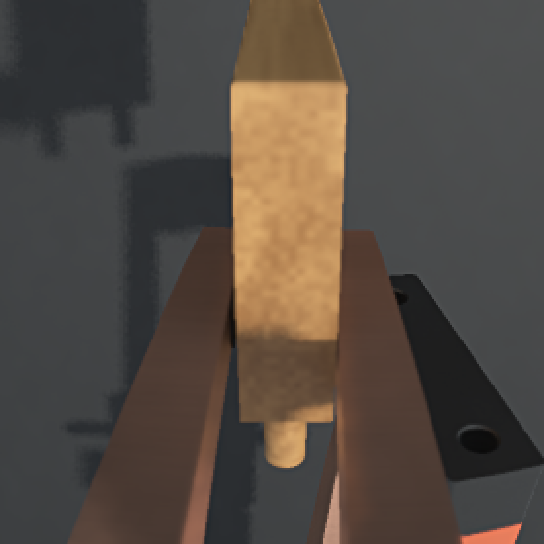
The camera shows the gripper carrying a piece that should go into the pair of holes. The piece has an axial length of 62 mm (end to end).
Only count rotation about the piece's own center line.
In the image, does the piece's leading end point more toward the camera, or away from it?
away

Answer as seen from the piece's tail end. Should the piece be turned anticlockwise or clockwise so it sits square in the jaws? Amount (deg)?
2° clockwise
